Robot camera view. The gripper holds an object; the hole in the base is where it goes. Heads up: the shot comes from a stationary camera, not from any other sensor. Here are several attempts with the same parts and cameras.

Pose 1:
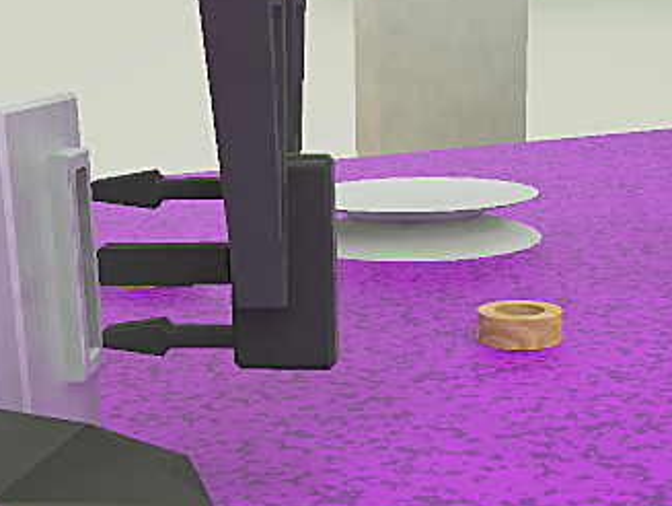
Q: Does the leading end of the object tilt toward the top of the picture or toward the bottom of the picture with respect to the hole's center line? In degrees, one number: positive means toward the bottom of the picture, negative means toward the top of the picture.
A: 0

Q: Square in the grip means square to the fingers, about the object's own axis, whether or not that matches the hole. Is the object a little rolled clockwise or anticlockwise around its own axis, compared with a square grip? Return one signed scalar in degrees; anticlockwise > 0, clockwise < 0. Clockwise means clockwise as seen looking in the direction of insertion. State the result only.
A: 0

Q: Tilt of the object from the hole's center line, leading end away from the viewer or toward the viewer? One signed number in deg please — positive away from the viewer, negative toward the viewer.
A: 0

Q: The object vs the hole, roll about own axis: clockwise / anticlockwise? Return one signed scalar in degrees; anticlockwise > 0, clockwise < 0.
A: 0
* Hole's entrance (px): [88, 264]
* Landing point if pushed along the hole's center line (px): [88, 264]
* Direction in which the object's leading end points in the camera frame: [-0.99, -0.01, 0.15]

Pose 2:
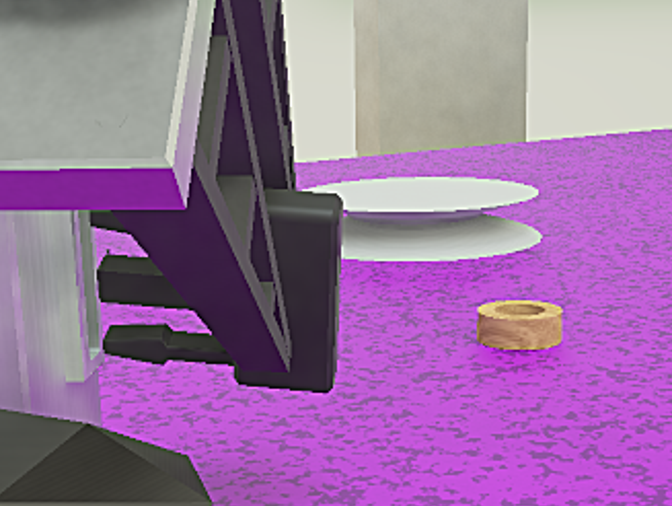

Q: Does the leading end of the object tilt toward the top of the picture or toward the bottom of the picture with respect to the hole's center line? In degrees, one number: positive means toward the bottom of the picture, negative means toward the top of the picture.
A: -5

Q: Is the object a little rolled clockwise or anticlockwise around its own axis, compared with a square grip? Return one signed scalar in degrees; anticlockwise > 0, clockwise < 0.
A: -25

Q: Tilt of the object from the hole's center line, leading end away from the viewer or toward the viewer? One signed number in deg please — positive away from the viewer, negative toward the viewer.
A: -1

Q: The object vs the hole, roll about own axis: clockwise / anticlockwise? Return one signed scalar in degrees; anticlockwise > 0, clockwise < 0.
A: 20
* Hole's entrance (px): [88, 264]
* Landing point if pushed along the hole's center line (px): [82, 277]
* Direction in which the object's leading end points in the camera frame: [-0.99, -0.09, 0.12]

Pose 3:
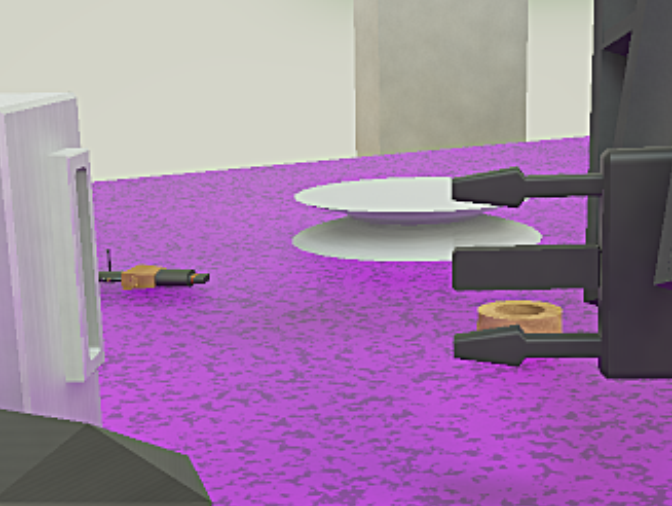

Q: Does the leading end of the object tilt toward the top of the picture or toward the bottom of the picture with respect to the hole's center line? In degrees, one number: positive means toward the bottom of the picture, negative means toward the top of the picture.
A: 1

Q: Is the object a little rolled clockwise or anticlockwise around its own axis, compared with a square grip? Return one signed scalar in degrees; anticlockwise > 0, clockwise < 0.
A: 17

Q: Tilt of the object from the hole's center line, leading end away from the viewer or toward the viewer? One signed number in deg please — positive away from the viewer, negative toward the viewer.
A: 2

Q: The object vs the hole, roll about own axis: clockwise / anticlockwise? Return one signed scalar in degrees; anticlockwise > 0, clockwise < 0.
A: -3
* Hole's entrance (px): [88, 264]
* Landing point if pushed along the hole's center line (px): [79, 270]
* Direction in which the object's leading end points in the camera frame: [-0.98, 0.01, 0.18]

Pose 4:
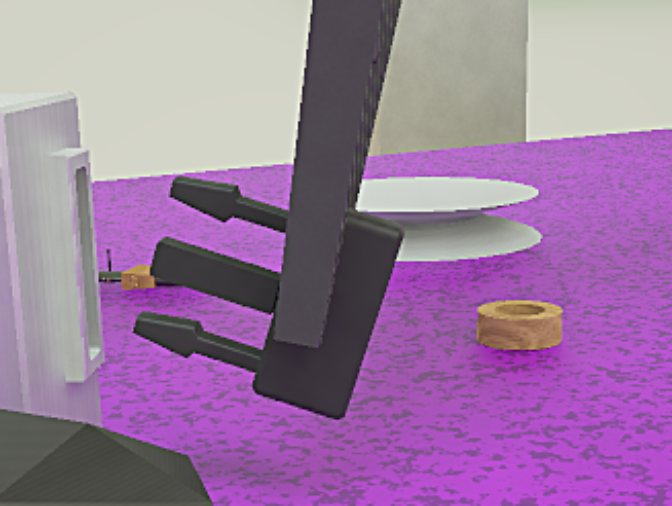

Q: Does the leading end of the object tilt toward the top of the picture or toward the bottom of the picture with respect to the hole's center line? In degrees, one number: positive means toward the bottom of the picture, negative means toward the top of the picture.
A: -18

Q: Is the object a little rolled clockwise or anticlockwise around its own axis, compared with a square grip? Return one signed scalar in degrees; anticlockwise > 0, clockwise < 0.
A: 8

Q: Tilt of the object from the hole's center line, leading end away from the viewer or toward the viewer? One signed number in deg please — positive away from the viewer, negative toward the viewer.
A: -4

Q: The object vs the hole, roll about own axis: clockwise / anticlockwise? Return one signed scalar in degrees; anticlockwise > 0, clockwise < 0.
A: 0
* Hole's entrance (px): [88, 264]
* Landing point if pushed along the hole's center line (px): [99, 255]
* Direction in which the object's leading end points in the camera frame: [-0.95, -0.31, 0.05]

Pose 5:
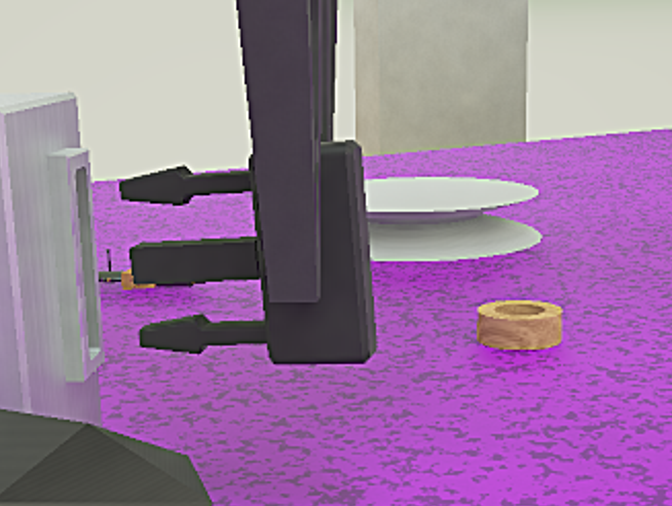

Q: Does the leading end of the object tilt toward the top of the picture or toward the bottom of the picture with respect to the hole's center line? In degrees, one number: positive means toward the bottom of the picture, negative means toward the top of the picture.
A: 2

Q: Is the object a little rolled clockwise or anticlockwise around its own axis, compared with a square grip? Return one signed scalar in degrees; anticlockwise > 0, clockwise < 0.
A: 0

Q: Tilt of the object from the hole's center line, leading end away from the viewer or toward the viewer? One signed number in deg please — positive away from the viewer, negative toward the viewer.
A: 8

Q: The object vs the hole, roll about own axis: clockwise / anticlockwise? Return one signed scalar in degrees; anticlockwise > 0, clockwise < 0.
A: 0
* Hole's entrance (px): [88, 264]
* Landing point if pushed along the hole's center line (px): [88, 263]
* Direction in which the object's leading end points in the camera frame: [-0.96, 0.02, 0.29]

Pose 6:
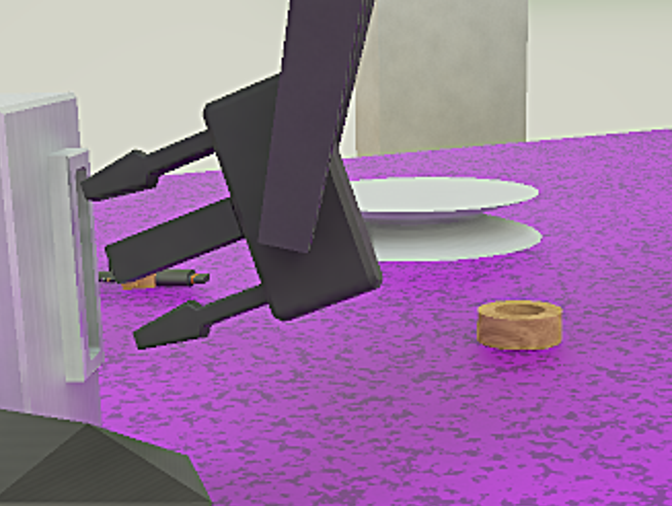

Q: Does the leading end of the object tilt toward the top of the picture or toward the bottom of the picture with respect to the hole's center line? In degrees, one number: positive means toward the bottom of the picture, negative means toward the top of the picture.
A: 20

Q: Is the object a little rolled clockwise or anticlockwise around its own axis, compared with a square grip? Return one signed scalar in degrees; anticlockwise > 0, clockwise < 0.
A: -14

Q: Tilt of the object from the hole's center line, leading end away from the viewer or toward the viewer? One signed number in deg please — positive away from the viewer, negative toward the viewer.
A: 7

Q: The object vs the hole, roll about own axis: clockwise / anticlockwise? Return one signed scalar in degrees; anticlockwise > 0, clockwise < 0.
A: -12
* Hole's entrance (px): [88, 264]
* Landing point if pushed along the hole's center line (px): [68, 266]
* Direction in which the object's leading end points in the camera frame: [-0.91, 0.32, 0.27]

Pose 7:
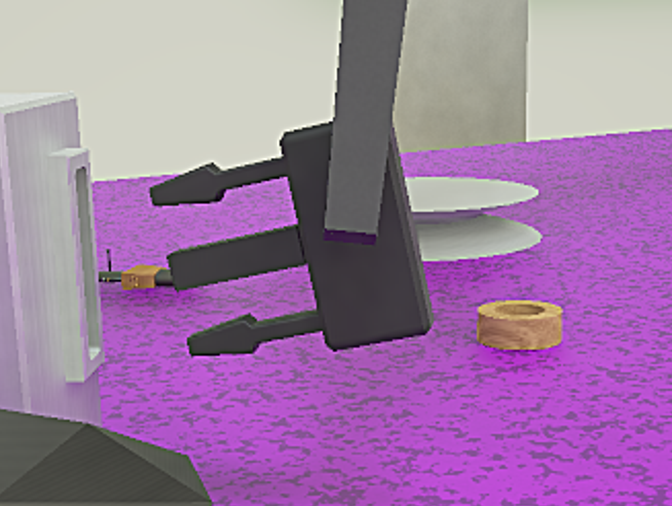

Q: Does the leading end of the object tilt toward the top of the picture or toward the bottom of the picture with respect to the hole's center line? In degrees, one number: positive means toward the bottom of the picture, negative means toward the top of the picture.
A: 11

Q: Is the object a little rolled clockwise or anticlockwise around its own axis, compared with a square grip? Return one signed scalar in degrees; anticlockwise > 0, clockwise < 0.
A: 25

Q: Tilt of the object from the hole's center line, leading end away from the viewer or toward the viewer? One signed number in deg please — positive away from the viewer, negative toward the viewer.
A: 6

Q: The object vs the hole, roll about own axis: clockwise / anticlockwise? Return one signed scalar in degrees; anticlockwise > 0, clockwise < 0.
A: -3
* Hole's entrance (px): [88, 264]
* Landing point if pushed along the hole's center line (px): [80, 271]
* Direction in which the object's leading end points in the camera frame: [-0.95, 0.18, 0.26]

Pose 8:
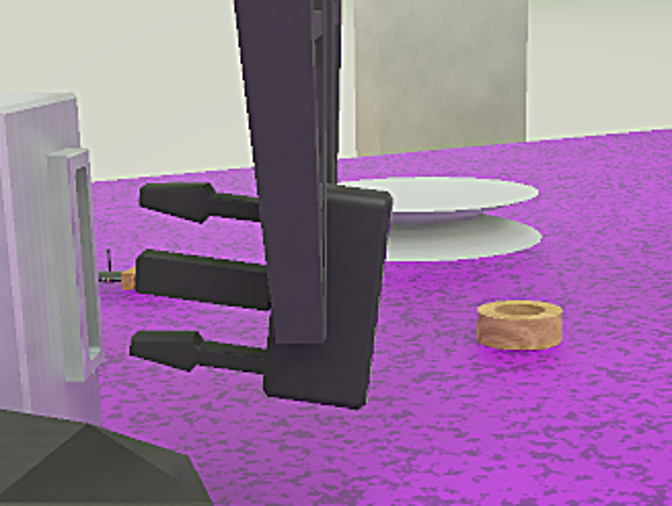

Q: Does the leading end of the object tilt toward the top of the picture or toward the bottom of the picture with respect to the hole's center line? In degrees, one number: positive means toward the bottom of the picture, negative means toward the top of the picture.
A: -8

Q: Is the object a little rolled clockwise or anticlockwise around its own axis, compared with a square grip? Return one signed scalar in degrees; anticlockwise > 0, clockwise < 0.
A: -1

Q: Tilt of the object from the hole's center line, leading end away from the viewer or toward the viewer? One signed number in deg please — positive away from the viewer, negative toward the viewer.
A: -1

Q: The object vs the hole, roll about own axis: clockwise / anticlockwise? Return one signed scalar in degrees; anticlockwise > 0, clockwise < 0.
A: 2
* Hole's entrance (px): [88, 264]
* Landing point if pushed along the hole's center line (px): [77, 270]
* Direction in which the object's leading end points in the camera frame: [-0.98, -0.14, 0.11]
